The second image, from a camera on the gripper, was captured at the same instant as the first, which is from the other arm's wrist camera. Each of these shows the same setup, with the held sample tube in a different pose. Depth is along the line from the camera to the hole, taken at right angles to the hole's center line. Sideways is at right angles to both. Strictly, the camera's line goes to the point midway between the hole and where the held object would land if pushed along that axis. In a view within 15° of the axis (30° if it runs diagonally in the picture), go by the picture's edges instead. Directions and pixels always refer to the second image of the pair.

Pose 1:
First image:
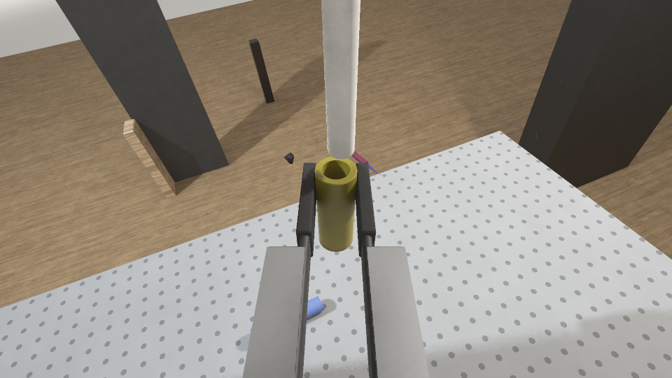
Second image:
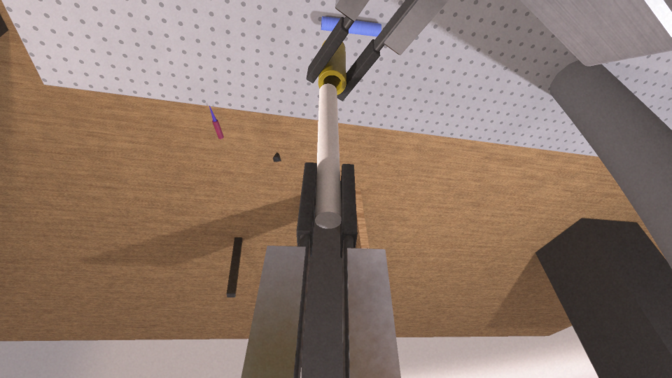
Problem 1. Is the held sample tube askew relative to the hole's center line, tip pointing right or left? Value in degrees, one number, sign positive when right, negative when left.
-2

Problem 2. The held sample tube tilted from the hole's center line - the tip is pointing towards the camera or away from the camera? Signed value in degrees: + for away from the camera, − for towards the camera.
1

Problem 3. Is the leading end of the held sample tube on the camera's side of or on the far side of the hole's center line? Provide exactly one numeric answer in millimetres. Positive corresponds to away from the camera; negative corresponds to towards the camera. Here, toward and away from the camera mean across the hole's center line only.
-0.1

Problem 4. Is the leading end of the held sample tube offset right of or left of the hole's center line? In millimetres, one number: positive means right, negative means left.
-2.4
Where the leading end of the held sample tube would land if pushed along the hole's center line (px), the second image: [328, 83]

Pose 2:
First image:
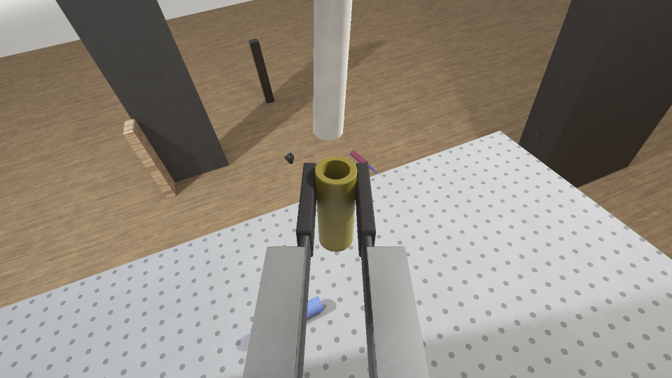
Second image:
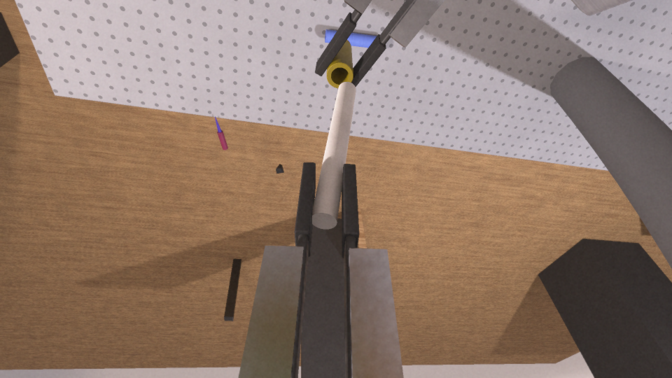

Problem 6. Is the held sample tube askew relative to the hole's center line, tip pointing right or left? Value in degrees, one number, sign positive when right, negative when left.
6

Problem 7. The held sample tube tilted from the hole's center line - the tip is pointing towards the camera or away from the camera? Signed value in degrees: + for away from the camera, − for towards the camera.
-4

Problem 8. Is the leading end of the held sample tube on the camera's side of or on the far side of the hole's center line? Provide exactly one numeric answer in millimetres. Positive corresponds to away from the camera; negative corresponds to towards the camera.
-1.4

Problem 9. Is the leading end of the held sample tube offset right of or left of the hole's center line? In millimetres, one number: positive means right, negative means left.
4.8
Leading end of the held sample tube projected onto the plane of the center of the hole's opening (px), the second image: [346, 74]

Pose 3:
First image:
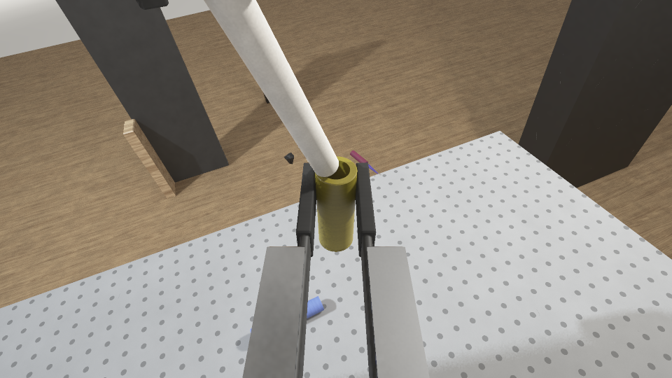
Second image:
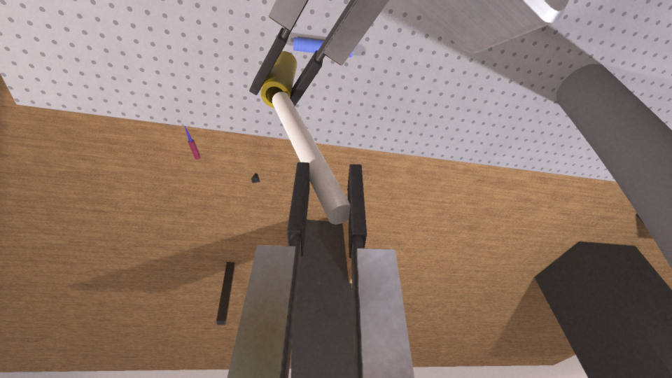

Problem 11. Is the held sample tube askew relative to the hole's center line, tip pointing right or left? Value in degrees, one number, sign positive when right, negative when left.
-20

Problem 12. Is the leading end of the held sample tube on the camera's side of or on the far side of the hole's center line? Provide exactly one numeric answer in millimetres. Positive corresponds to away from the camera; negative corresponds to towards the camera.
0.4

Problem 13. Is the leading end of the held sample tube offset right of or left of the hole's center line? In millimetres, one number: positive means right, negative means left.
3.9
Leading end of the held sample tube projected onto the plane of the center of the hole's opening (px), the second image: [280, 98]

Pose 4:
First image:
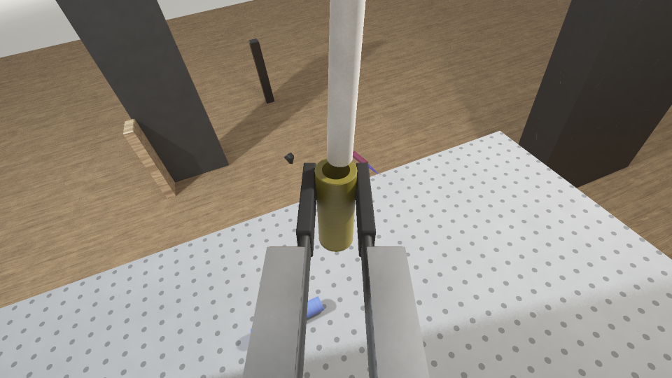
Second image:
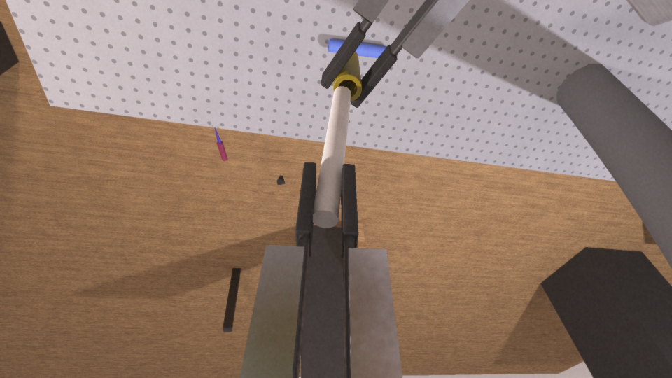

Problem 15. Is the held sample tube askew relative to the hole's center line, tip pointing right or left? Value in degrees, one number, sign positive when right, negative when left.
4

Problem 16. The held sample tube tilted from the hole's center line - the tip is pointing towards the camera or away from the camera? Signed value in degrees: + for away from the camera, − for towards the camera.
-3

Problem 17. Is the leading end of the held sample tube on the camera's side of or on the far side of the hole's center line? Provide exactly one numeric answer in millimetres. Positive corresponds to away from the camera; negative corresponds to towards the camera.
2.0

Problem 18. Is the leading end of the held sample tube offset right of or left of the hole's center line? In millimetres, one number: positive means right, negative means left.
-3.4
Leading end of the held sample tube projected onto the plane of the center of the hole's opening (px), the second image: [342, 92]

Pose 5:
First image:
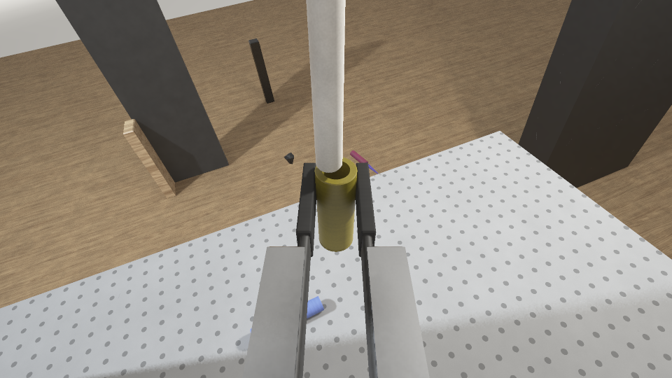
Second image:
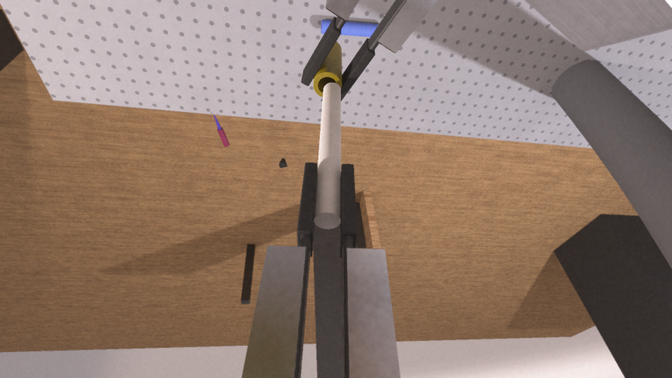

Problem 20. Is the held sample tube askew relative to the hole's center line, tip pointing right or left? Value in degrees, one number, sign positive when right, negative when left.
0

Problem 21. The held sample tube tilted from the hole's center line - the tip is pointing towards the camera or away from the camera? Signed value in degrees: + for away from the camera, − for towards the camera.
0

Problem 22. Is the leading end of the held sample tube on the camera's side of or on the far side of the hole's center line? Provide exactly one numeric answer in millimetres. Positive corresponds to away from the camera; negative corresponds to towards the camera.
0.3

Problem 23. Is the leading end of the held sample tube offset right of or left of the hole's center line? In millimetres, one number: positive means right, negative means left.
3.2
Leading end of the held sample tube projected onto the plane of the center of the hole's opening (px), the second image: [332, 86]

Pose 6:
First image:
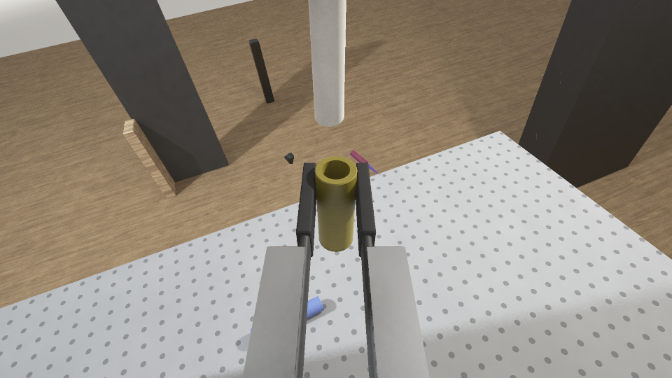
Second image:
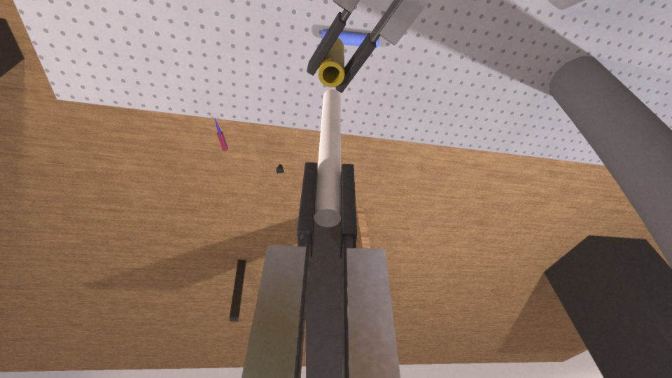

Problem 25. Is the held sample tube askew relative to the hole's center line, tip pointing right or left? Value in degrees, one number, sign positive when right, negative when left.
0

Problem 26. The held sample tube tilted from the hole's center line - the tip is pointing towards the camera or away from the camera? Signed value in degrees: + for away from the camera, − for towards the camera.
0

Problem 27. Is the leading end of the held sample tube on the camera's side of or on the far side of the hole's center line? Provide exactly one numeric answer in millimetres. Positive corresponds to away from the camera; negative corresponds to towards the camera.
3.6

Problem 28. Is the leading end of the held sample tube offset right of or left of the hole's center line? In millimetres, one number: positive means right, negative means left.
1.0
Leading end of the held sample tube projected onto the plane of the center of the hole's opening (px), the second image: [332, 79]
